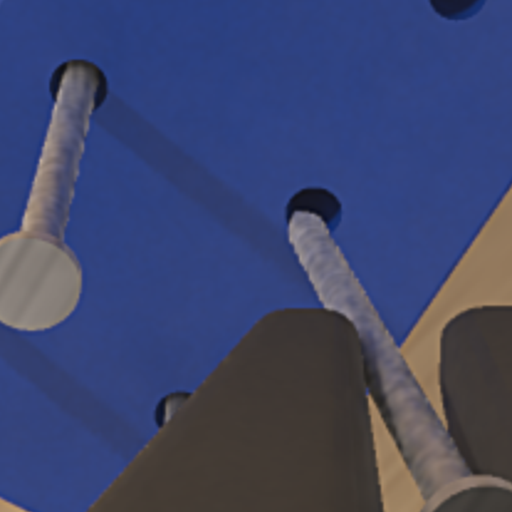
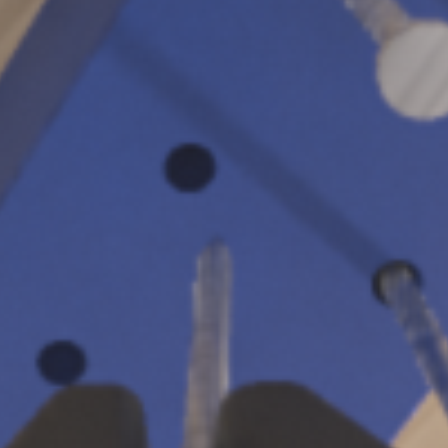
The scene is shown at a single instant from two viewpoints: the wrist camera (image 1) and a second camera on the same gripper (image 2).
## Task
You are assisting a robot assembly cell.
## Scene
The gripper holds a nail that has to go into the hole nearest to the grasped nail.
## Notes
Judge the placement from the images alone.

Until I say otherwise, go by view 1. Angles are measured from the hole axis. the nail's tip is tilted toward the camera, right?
no

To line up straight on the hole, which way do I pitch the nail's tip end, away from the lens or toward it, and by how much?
Toward the lens, 6°

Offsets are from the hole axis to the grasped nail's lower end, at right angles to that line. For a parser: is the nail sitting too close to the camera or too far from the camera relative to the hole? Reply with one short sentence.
It is too close to the camera.

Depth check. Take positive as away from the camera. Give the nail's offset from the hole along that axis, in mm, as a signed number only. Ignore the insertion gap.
-3.3

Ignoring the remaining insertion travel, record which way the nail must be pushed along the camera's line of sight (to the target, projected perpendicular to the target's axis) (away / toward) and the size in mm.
Away, 3.3 mm

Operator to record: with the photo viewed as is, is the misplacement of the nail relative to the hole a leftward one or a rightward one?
Leftward

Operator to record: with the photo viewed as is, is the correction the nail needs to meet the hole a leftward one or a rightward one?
Rightward

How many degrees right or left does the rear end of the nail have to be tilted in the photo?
9° left.

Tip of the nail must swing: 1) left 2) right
2
